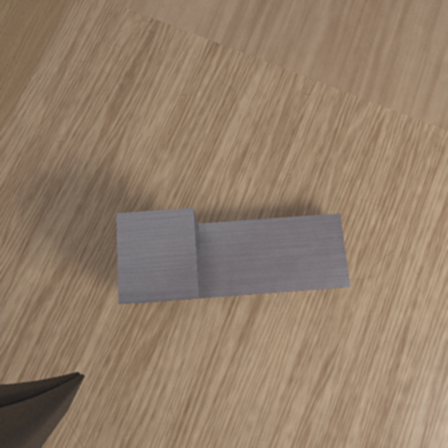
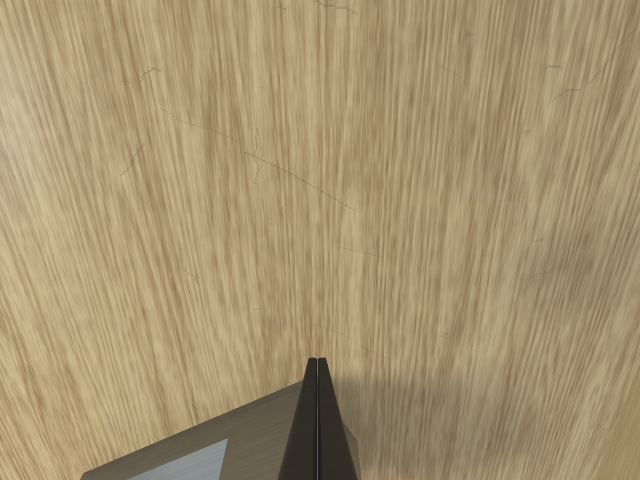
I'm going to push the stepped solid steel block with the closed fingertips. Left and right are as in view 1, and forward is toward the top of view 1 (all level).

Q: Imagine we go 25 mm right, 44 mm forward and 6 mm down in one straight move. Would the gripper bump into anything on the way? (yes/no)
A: yes
